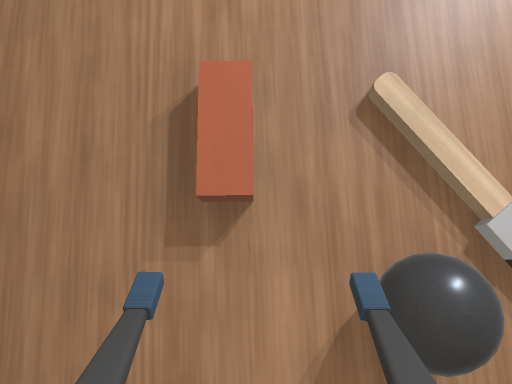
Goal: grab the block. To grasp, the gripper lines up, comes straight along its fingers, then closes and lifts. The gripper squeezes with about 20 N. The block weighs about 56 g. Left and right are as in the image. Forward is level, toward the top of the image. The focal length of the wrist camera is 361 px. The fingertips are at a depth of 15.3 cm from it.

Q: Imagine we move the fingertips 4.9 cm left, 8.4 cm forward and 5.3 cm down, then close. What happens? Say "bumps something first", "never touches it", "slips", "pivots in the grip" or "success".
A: bumps something first

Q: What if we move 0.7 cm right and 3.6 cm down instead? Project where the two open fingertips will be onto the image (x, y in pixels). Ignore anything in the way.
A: [193, 274] and [344, 275]

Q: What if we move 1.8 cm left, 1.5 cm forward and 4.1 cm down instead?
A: [151, 246] and [296, 247]

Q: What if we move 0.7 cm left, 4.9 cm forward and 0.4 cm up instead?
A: [150, 164] and [330, 164]

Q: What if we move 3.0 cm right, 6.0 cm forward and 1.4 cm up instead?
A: [234, 132] and [423, 132]

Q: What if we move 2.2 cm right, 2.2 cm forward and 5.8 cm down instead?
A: [227, 235] and [360, 235]

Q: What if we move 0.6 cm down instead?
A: [167, 276] and [346, 277]

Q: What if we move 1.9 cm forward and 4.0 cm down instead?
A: [184, 238] and [329, 239]

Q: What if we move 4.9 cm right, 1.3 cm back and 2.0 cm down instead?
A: [276, 303] and [443, 304]
